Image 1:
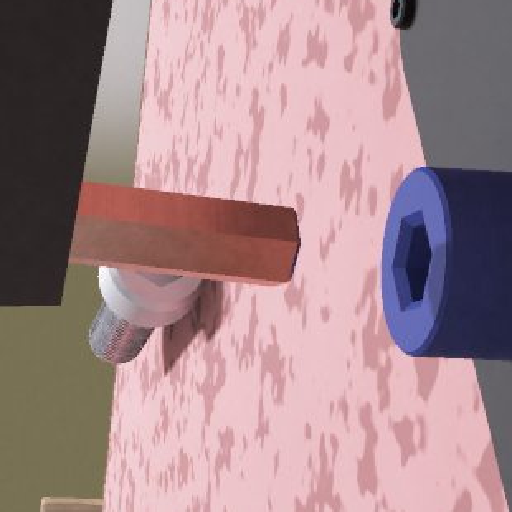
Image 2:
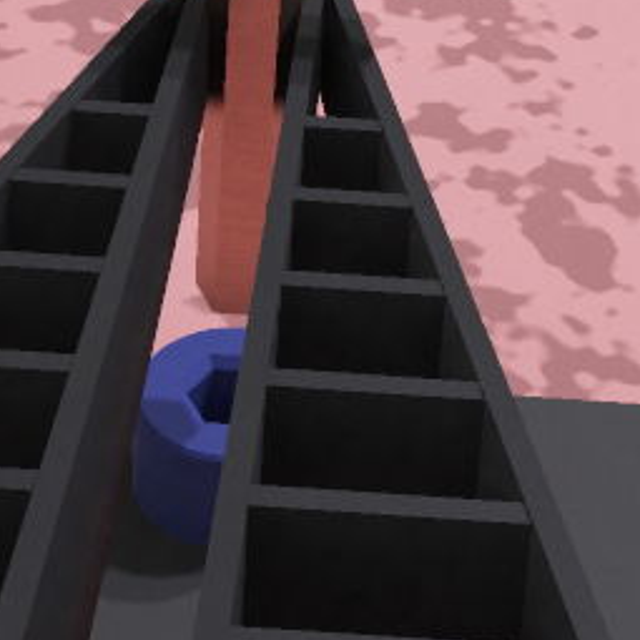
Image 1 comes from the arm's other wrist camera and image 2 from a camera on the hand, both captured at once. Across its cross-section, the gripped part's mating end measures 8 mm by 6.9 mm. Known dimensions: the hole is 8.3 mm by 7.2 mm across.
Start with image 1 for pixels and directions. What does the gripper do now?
Swing the gripped part's rear end 4 degrees down in the image and 4 degrees away from the camera, pivoting on its tip. Shift the gripped part 0.6 mm down in the image. Then slide it straight in.
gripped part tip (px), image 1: (288, 248)
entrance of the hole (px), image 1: (411, 261)
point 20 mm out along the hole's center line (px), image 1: (200, 250)
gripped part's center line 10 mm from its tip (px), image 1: (183, 235)
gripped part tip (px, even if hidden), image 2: (239, 290)
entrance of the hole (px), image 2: (232, 389)
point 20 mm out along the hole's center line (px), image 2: (240, 212)
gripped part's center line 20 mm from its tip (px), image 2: (250, 115)
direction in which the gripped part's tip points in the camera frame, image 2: [-0.09, 0.85, 0.51]
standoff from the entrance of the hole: 11.9 mm
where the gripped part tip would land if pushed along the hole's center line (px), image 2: (234, 393)
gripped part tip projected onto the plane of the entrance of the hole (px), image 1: (412, 255)
